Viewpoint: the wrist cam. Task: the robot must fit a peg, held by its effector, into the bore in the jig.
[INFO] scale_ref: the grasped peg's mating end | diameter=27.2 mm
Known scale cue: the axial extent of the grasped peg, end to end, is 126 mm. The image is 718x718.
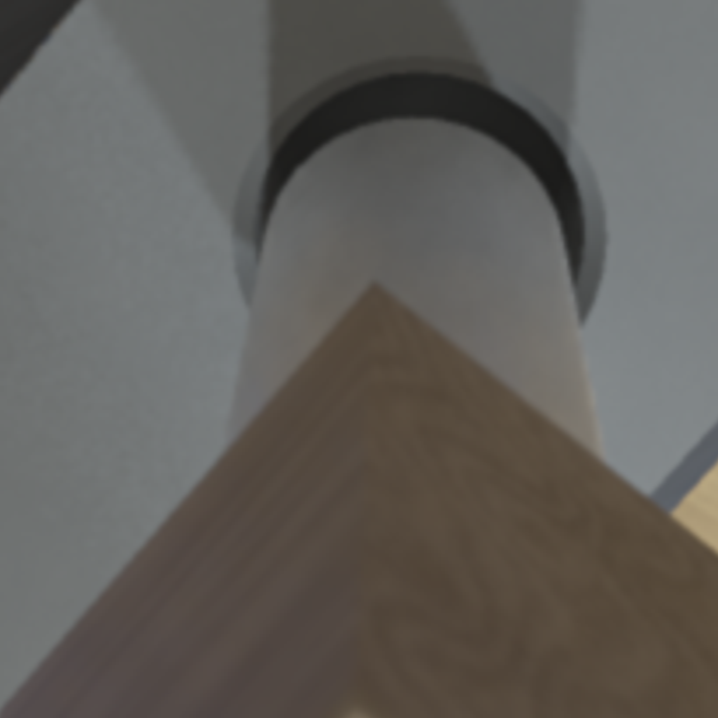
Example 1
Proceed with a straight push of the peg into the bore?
Yes. It's lined up and straight, so push it straight in.
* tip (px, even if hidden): [413, 257]
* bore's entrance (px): [419, 239]
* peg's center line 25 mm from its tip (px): [413, 354]
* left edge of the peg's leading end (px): [286, 252]
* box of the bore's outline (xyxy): [252, 76, 585, 397]
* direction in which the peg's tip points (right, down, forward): [0.00, -0.22, 0.98]
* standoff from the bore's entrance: 3 mm
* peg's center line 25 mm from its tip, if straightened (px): [409, 350]
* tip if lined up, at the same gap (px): [418, 247]
